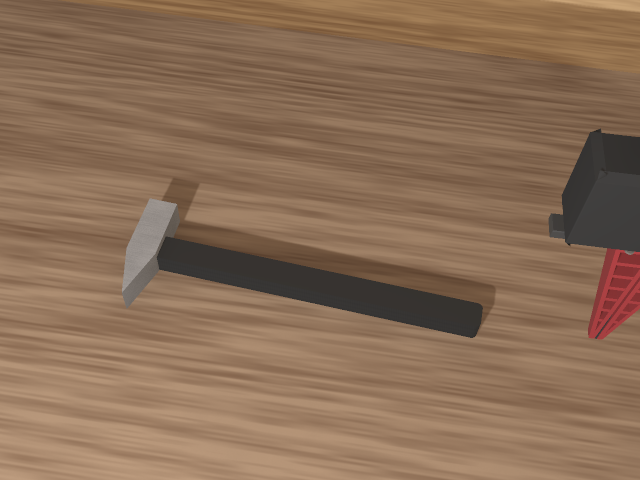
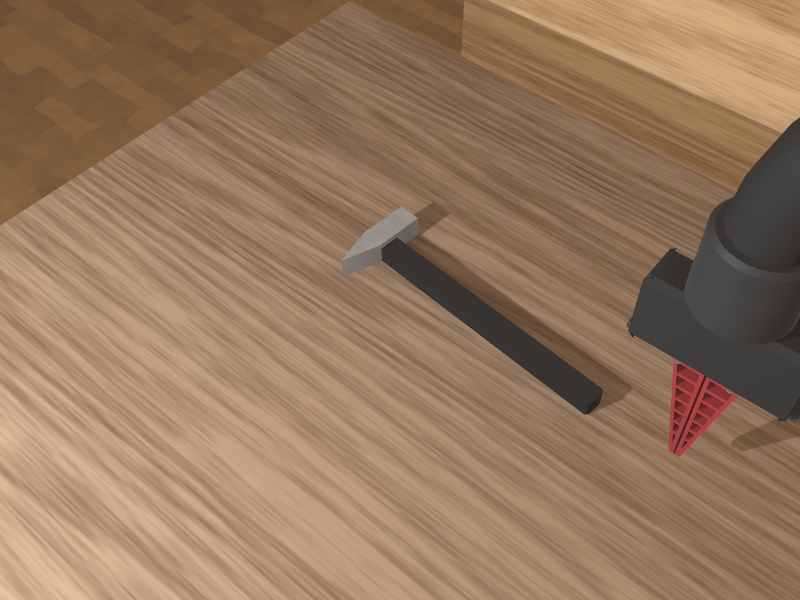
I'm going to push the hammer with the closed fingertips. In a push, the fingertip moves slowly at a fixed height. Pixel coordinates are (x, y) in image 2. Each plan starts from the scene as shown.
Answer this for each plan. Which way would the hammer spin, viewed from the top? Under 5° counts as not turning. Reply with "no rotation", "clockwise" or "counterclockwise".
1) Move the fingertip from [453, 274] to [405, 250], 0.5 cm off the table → no rotation
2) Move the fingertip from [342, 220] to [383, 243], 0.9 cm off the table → no rotation
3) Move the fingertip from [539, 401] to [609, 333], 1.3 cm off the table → counterclockwise
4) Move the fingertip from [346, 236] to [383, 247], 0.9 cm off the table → no rotation
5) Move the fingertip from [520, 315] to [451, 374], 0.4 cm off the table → clockwise
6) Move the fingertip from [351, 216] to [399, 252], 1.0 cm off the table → no rotation
